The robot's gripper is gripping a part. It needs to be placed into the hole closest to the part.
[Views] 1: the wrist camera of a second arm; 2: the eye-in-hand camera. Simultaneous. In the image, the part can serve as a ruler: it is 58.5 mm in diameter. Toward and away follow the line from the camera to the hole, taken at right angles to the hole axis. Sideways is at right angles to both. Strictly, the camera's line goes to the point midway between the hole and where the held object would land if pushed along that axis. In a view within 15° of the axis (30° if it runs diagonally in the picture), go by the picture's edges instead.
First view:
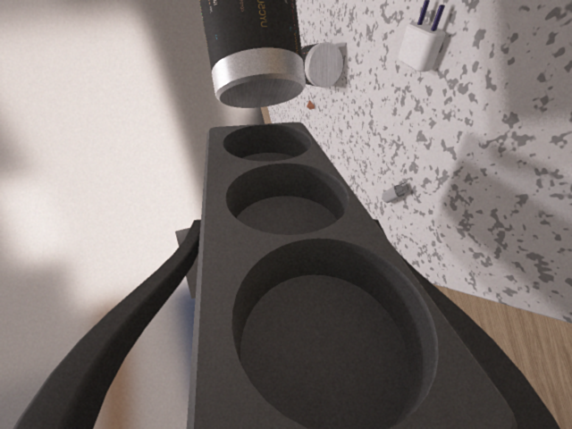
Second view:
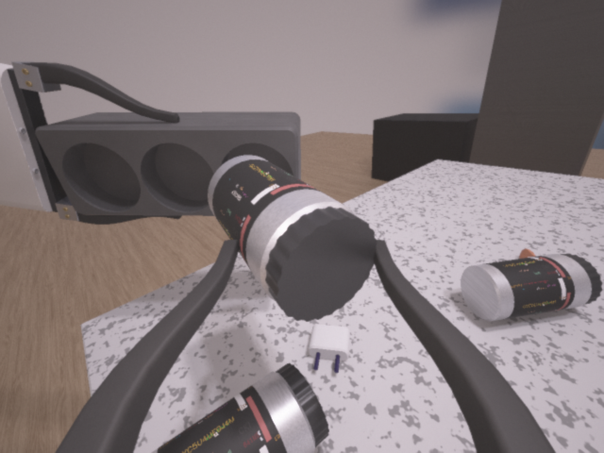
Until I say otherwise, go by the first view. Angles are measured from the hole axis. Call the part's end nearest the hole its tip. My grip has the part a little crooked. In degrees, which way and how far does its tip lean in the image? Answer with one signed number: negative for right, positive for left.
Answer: -6.2°
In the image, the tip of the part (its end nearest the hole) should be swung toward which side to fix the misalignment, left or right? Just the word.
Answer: left
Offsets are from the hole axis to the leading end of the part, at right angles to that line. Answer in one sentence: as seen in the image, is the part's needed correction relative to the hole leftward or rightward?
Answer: Its needed correction is rightward.
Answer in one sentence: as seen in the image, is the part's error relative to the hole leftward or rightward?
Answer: Its error is leftward.
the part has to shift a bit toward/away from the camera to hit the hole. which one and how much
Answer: away, 2.7 mm
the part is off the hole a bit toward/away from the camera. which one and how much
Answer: toward, 2.7 mm
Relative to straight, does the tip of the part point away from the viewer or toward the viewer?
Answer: toward
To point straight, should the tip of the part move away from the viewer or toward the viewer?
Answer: away
